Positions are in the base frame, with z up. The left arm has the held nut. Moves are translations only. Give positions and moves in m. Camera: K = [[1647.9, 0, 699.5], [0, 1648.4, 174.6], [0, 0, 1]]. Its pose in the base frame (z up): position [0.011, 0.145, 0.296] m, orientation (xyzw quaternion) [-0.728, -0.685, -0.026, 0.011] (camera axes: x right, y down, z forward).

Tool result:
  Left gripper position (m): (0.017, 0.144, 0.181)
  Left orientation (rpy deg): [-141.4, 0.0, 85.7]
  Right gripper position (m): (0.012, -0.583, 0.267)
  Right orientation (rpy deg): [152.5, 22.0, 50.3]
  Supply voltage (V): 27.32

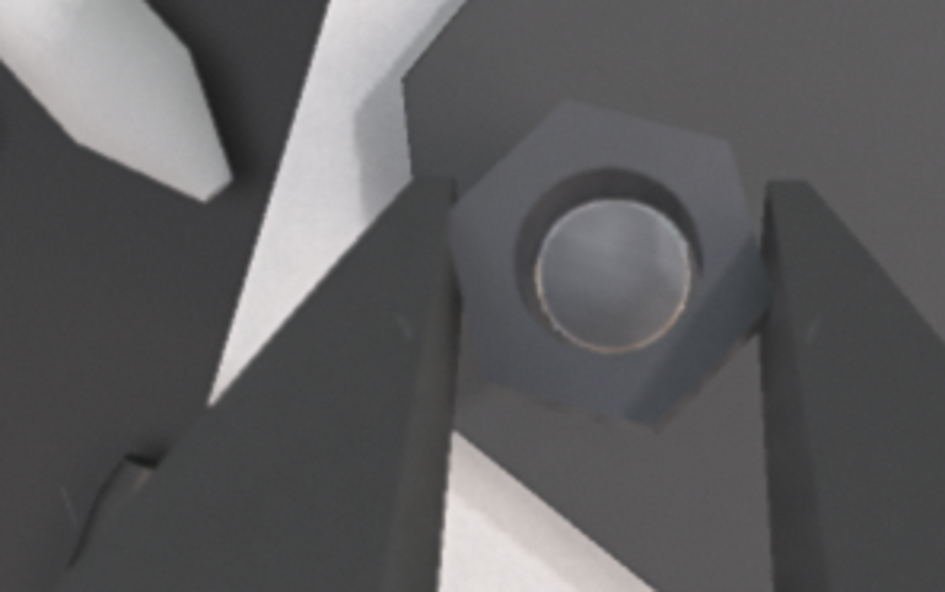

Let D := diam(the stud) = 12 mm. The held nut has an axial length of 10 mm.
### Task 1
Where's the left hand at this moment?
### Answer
(0.017, 0.144, 0.181)
